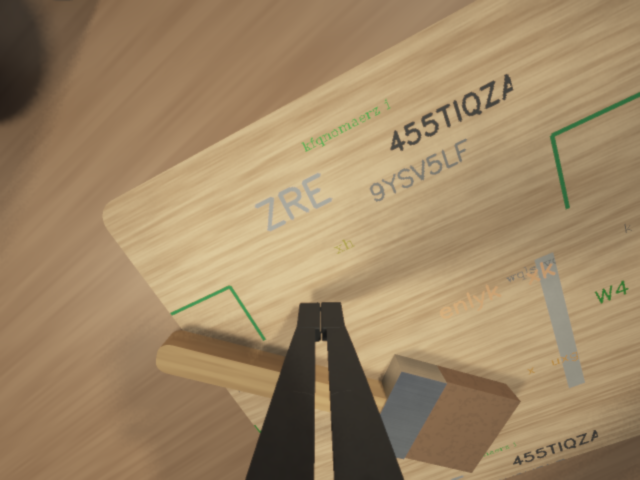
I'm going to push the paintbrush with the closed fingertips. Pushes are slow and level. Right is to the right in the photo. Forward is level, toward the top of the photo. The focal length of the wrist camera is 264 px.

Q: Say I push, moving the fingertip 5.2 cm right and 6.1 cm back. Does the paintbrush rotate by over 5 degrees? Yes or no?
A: Yes
